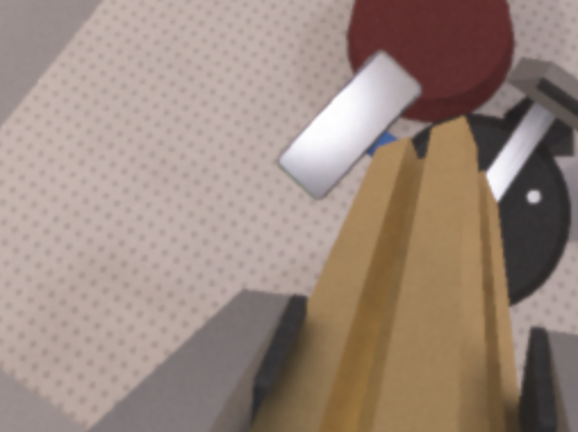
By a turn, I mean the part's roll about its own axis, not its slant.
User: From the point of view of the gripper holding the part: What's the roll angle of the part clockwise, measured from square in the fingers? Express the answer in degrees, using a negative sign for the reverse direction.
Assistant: -27
